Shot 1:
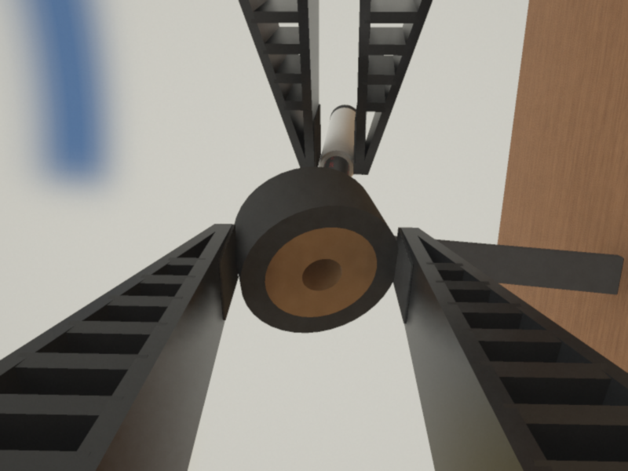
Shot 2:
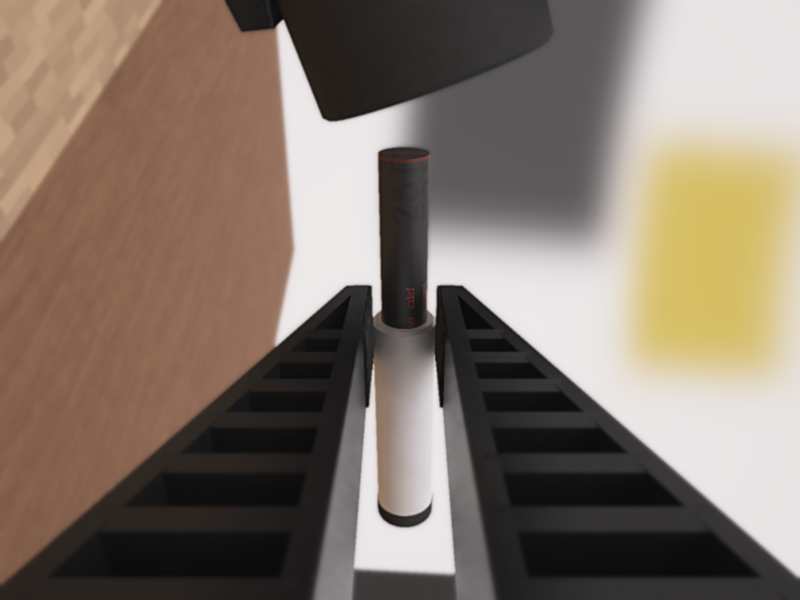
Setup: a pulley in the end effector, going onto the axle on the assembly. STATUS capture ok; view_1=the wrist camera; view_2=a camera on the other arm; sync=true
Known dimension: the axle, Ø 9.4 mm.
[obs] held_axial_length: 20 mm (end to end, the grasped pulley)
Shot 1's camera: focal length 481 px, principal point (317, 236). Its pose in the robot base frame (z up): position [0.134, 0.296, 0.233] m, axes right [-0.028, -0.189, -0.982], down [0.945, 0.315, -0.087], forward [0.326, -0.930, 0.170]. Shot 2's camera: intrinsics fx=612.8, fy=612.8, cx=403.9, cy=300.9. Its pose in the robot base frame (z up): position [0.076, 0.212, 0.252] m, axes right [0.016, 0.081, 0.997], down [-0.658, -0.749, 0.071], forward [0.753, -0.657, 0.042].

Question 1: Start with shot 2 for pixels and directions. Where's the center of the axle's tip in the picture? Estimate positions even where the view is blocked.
(403, 152)
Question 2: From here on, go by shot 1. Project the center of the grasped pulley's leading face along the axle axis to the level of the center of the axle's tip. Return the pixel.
(310, 207)
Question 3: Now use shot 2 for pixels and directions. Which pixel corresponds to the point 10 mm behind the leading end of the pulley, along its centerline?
(415, 16)
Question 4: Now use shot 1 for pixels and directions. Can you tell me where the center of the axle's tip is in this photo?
(328, 215)
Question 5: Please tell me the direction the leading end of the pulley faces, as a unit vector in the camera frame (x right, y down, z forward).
[-0.23, -0.57, 0.79]
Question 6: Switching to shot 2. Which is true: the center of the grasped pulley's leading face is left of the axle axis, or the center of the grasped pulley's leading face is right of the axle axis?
right
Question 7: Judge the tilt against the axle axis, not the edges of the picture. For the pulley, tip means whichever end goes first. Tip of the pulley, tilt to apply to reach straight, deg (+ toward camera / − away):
-3°
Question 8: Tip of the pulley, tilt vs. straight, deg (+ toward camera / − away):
3°
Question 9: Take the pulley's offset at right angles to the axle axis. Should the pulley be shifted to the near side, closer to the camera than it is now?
No
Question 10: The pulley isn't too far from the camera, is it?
No, it isn't.
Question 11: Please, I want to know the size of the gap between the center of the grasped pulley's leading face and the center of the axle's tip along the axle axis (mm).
12.6 mm
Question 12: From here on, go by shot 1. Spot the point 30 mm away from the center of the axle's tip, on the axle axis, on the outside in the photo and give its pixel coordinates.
(318, 276)
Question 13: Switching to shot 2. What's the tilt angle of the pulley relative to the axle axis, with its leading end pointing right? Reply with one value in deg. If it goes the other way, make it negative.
+19
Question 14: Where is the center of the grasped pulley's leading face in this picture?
(435, 79)
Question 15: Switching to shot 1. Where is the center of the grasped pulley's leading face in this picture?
(305, 230)
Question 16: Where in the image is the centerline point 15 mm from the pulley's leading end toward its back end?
(317, 263)
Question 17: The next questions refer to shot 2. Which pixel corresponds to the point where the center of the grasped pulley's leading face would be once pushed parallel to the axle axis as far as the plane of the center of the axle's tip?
(434, 155)
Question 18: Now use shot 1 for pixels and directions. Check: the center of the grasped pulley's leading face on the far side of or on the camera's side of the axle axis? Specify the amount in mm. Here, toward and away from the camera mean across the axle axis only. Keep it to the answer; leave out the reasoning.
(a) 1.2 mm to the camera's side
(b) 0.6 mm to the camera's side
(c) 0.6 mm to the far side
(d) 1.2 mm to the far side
a
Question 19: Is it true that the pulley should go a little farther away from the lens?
Yes
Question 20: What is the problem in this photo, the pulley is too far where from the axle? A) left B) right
A
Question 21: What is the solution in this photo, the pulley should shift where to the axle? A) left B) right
B
